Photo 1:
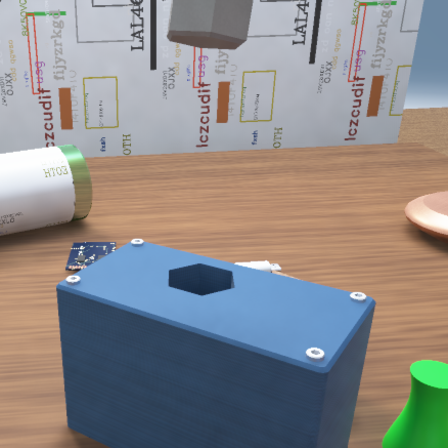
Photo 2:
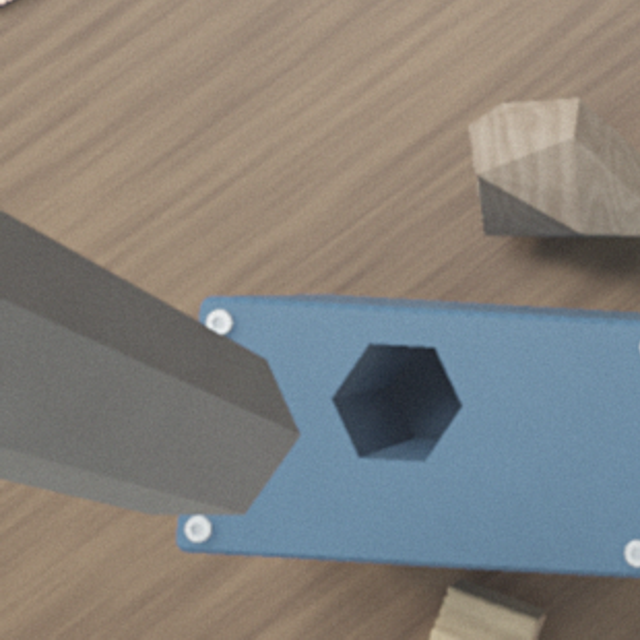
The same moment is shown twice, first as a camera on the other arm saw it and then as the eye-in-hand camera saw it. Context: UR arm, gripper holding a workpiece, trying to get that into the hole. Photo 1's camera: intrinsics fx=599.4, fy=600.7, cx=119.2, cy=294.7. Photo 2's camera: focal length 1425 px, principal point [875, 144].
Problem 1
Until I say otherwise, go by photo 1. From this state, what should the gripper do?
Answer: Swing the workpiece's back end 7° left and 13° toward the camera, pivoting on its tip. Turn it 4° clockwise, as seen from its back end. Move the workpiece 2.0 mm right and 2.3 mm toward the camera. Then slide it straight in.

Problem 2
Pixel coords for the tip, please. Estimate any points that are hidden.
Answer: [204, 42]

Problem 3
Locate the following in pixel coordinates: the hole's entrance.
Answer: [200, 278]

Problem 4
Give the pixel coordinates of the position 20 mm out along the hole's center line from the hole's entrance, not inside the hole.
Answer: [203, 229]

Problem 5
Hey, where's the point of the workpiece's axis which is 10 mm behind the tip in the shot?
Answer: [209, 8]

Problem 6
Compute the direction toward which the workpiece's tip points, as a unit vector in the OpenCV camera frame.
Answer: [-0.12, 0.96, 0.26]

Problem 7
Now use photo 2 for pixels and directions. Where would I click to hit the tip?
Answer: [214, 436]

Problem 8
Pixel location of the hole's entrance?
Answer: [397, 402]

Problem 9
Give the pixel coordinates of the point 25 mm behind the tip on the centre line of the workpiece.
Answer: [142, 409]

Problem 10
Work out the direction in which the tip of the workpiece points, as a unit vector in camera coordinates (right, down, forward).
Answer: [-0.03, 0.35, 0.94]

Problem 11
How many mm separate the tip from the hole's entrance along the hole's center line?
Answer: 82.3 mm

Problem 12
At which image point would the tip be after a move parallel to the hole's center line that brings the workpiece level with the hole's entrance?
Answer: [384, 396]

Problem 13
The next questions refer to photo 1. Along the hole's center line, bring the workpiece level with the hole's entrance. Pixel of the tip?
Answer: [195, 275]

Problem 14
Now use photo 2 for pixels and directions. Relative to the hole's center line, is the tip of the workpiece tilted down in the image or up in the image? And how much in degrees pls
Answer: 14° down

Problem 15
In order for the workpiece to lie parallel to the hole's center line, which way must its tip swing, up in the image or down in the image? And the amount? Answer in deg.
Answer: 14° up

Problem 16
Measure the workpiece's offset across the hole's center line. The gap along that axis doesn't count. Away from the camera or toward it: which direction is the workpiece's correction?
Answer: Toward the camera.

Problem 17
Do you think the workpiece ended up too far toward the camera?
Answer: No

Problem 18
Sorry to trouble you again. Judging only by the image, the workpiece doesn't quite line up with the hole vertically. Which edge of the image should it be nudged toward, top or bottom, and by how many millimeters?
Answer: Bottom, 1.9 mm
